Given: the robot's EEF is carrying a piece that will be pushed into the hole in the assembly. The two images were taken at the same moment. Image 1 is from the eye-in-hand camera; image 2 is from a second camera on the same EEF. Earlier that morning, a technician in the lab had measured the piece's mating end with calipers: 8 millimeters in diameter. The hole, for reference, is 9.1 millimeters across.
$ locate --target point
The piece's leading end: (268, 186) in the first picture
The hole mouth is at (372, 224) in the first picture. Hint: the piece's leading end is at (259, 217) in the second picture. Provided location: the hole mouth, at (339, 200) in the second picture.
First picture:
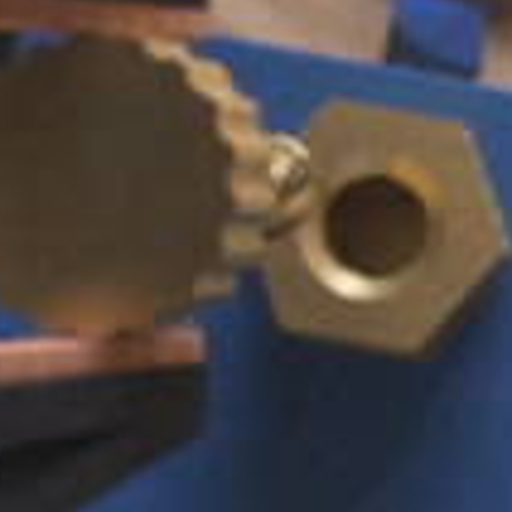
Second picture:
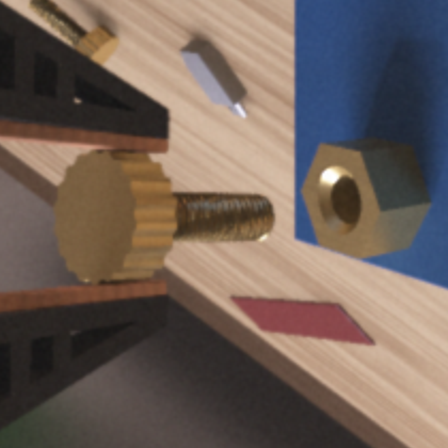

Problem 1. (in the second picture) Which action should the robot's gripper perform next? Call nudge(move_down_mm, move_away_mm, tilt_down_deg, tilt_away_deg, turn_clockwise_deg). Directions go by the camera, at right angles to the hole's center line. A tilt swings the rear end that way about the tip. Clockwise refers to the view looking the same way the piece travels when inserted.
nudge(-0.6, 5.1, 7, 11, 0)
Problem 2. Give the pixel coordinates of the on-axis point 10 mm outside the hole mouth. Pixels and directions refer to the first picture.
(356, 207)
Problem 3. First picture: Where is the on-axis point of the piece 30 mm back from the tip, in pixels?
(103, 185)
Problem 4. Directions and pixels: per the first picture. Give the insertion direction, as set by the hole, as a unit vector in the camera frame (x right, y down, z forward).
[-0.06, 0.17, 0.98]
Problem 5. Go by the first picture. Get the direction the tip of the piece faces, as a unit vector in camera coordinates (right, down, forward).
[0.12, 0.02, 0.99]
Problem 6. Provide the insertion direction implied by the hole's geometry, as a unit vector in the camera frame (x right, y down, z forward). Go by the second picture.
[0.72, -0.12, 0.69]
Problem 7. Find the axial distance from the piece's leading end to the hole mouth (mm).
21 mm
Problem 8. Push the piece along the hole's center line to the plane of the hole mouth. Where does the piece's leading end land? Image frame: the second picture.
(357, 200)
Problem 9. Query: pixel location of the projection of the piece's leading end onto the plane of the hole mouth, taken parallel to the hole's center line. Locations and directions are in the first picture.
(310, 222)
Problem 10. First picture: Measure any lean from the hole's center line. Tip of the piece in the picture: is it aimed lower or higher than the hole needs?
higher
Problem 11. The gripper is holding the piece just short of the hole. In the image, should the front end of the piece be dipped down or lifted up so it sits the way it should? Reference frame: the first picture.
down
